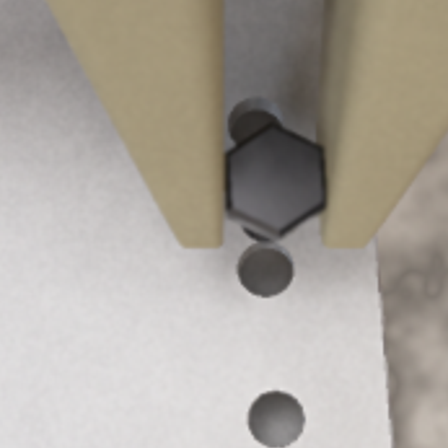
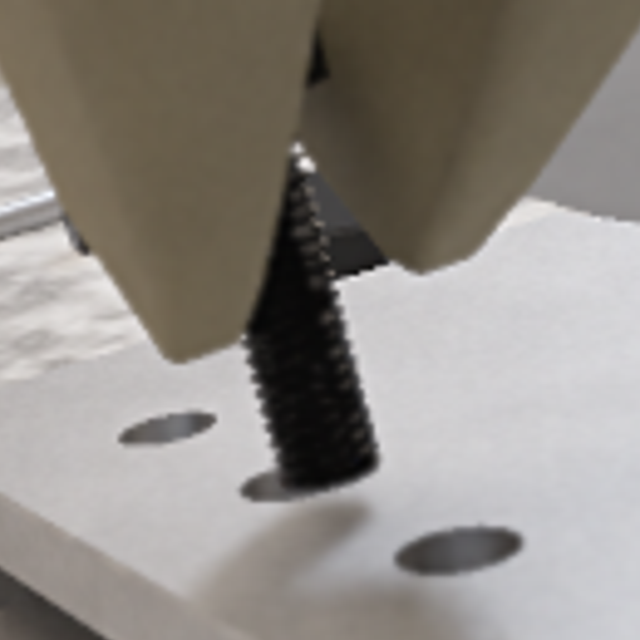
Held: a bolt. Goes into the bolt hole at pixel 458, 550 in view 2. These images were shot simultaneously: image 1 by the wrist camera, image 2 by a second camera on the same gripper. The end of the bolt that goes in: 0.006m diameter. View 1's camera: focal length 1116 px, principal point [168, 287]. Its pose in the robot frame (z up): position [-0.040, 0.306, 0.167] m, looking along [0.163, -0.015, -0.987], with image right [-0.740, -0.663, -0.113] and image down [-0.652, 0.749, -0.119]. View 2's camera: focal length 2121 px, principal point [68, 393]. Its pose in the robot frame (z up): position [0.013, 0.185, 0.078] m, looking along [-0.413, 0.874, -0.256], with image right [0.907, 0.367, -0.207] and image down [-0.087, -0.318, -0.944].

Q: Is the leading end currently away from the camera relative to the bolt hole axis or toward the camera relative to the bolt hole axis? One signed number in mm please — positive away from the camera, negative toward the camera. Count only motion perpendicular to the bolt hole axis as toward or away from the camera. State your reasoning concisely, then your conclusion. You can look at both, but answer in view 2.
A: View 2: leading end at [332, 474], bolt hole at [458, 550]
View 1: leading end at [265, 217], bolt hole at [255, 124]
Let g be the gap along the axis, d the offset away from view 2's camera, and s the offset to the right in view 2
s ≈ -5.8 mm
In view 2 it looks 5.1 mm out along the axis: 0.93 g + 0.36 d + 0.01 s = 5.1
In view 1 it looks -10.6 mm out along the axis: 0.26 g - 0.82 d + 0.51 s = -10.6
Solving: g = 1.7 mm, d = 9.9 mm
=> 9.9
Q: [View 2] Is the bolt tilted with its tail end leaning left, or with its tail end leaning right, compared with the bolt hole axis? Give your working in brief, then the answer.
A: Leading end at [332, 474]
10 mm back along its center line: [285, 302]
If it were straight, that would be at [299, 300]
The difference has a component of 14.1 px left
At about 18.79 px/mm, that's 14.1 / 18.79 = 0.8 mm
Its tail end leans asin(0.8 / 10) = 5° that way, so its leading end points right
=> left
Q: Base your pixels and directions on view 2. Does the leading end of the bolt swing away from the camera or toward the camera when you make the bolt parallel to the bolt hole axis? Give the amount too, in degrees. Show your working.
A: Leading end at [332, 474]
10 mm back along its center line: [285, 302]
If it were straight, that would be at [299, 300]
The difference has a component of 0.5 px away from the camera
At about 4.43 px/mm, that's 0.5 / 4.43 = 0.1 mm
Its tail end leans asin(0.1 / 10) = 1° that way, so its leading end points toward the camera
=> away, 1°
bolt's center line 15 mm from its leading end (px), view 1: [271, 196]
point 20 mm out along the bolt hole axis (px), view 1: [248, 71]
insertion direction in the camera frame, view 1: [0.11, 0.12, 0.99]
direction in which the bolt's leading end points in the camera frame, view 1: [0.05, 0.08, 1.00]
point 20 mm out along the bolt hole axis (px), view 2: [391, 161]
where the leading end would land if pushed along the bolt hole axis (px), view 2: [337, 504]
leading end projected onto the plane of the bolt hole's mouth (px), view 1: [265, 220]
